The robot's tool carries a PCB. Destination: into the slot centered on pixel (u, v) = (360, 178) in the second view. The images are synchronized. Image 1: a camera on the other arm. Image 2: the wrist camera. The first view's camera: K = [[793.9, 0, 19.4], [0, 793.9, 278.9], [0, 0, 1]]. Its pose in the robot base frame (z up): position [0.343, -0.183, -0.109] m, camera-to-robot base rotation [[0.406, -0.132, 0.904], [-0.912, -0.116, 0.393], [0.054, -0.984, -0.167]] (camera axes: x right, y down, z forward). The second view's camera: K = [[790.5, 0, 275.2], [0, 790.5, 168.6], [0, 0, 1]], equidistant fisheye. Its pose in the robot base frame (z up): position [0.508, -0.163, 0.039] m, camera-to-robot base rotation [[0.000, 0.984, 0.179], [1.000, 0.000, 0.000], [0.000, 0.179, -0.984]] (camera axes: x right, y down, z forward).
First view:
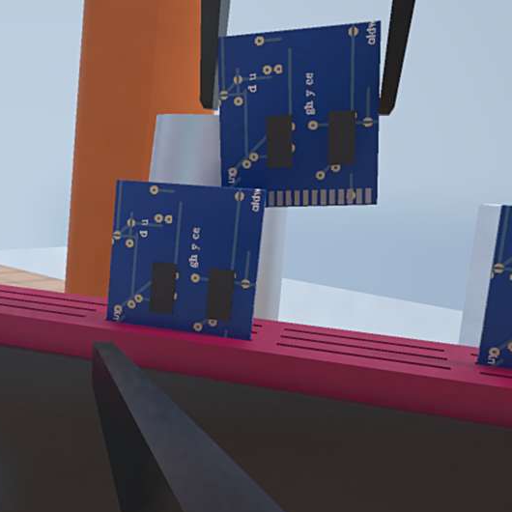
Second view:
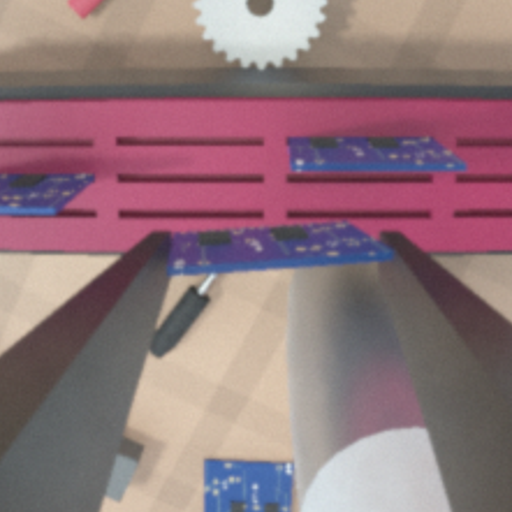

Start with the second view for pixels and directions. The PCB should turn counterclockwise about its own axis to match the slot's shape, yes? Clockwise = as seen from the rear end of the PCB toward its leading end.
No
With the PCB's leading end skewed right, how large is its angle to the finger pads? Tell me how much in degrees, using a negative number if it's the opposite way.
-6
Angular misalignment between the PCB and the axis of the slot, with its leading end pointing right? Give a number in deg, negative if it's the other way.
-6
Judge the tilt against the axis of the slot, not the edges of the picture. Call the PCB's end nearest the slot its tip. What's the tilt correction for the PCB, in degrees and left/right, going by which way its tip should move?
6° right
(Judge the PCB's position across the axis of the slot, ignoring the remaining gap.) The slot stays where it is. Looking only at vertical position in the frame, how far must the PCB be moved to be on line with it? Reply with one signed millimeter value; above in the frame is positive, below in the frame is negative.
+4.8 mm
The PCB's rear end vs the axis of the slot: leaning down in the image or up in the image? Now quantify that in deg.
Up, 7°
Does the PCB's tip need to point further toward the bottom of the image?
No
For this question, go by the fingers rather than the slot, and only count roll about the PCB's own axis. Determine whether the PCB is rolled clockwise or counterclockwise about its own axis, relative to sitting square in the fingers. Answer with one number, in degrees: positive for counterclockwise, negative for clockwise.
+3
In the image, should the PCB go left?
No
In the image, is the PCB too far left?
Yes
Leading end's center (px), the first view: (297, 206)
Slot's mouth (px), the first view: (184, 322)
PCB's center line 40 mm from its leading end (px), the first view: (296, 37)
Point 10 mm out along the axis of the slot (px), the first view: (187, 285)
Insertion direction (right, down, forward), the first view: [-0.05, 0.98, 0.17]
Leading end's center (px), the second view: (261, 230)
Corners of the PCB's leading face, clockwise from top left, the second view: (174, 231), (346, 220), (346, 227), (175, 239)
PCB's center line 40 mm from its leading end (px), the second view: (281, 262)
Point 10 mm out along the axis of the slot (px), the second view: (365, 186)
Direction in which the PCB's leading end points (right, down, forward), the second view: [-0.10, -0.05, 0.99]
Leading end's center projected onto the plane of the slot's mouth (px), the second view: (263, 197)
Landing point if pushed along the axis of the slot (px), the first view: (282, 332)
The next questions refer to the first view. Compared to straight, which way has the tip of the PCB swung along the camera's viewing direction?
Away from the camera
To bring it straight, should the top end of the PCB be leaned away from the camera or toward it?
Lean it 6 degrees away from the camera.
